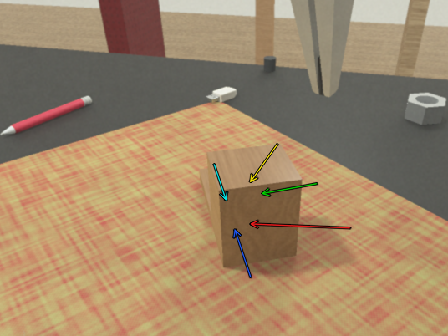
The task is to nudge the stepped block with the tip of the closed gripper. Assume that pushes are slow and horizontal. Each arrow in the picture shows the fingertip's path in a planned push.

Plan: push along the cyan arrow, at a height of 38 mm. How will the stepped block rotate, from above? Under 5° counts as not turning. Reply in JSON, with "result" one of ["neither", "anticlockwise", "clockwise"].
{"result": "anticlockwise"}
